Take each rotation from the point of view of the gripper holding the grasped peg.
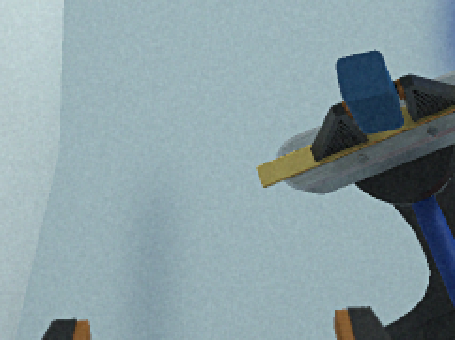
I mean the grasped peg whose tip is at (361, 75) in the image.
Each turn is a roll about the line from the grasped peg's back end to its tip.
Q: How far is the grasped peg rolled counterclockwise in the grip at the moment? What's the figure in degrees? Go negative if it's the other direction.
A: 11

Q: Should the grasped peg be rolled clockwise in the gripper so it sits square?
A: Yes

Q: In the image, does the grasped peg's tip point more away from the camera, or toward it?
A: Toward
